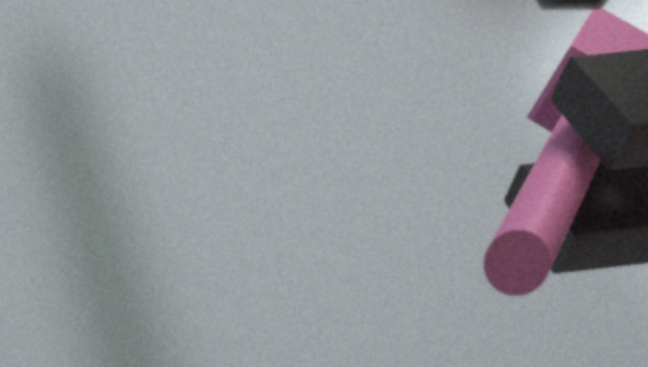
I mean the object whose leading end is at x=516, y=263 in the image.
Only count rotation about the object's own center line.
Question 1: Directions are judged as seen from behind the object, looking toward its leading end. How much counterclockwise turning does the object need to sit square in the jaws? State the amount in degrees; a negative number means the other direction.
-6.0
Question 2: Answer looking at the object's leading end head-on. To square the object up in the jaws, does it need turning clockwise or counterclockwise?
counterclockwise
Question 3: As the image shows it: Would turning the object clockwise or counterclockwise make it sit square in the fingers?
counterclockwise
